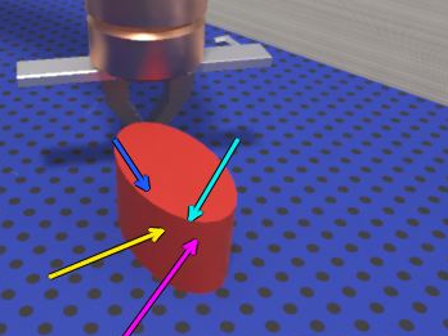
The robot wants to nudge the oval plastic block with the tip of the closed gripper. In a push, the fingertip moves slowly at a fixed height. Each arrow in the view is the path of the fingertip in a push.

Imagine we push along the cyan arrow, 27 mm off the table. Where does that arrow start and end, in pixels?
From (237, 140) to (190, 218)

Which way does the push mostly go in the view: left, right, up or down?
down

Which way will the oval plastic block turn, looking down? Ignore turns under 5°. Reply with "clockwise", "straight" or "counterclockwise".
clockwise
